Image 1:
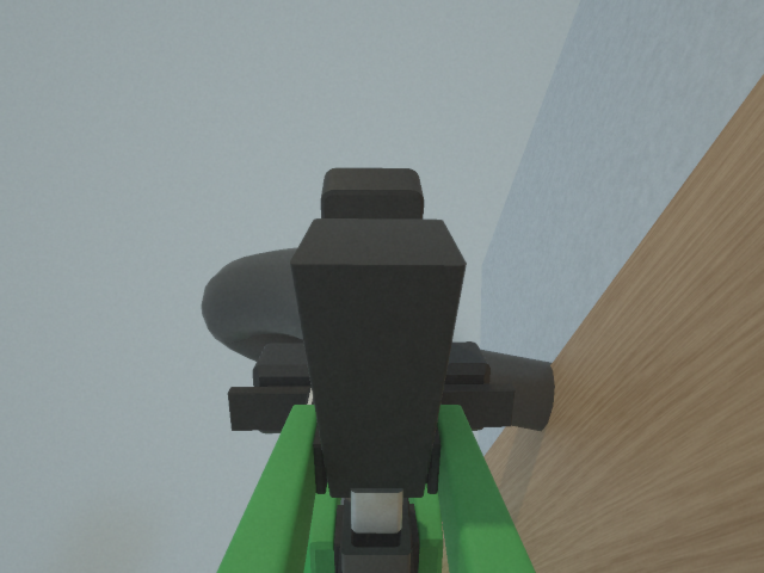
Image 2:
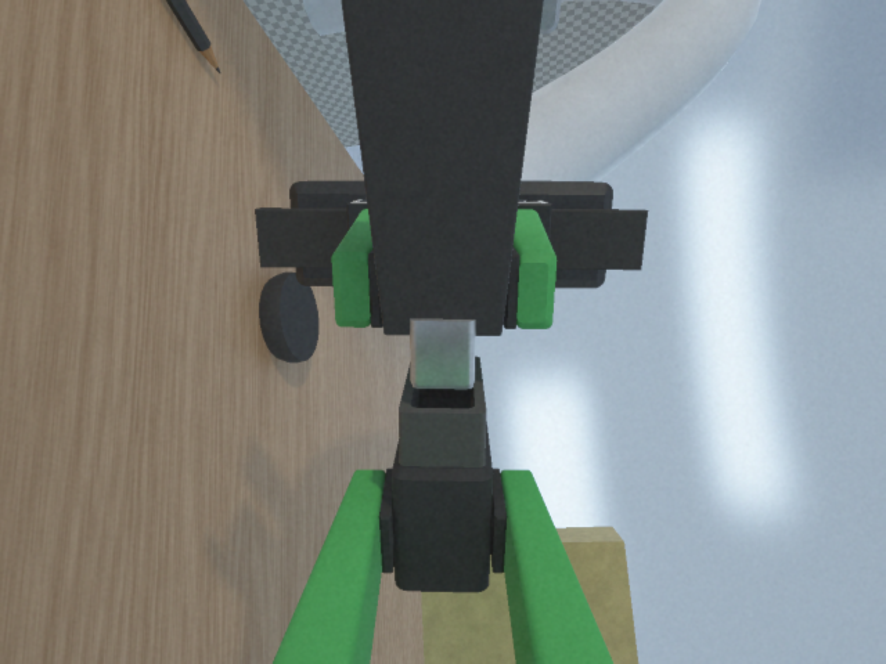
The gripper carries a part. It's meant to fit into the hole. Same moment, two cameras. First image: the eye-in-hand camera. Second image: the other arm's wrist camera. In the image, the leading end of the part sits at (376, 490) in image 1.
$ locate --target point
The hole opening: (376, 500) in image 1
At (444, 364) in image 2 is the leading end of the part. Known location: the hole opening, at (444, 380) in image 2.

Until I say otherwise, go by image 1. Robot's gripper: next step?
It's lined up and straight, so push it straight in.
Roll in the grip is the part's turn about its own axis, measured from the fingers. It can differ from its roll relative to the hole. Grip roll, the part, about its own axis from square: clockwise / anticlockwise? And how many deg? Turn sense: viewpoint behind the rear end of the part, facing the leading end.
0.0°
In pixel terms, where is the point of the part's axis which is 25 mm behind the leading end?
(377, 406)
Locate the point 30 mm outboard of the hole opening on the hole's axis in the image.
(376, 400)
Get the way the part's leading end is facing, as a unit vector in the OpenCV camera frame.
[-0.01, 0.93, 0.38]
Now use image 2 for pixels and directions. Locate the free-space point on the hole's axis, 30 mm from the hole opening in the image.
(444, 227)
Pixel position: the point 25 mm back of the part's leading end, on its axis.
(444, 236)
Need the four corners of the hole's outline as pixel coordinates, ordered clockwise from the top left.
(419, 358), (471, 359), (475, 408), (409, 407)
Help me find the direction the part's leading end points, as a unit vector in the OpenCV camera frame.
[0.00, 0.96, 0.29]
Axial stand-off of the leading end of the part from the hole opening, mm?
3.4 mm
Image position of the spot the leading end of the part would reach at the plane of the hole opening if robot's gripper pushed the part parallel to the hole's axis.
(444, 380)
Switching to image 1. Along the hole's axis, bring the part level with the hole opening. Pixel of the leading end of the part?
(376, 500)
